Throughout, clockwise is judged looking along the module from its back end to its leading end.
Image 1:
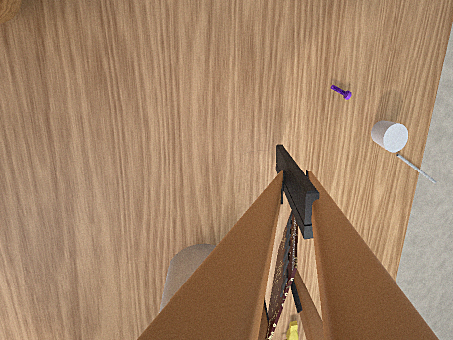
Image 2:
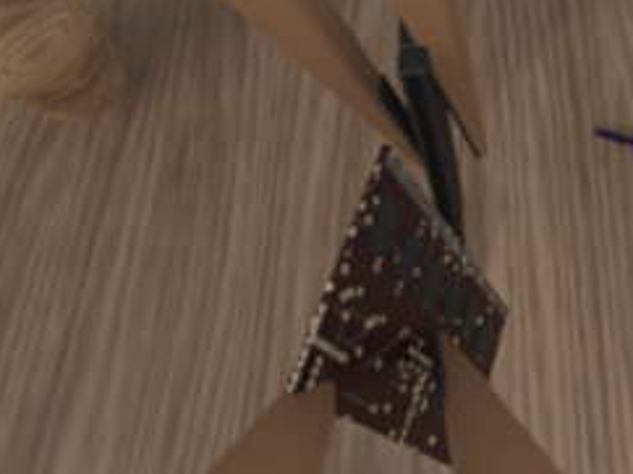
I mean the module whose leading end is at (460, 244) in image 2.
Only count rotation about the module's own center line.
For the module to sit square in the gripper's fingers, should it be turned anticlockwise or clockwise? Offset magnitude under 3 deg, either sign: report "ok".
Clockwise
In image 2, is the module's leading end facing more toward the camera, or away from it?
Away
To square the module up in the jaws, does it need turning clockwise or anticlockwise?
Clockwise
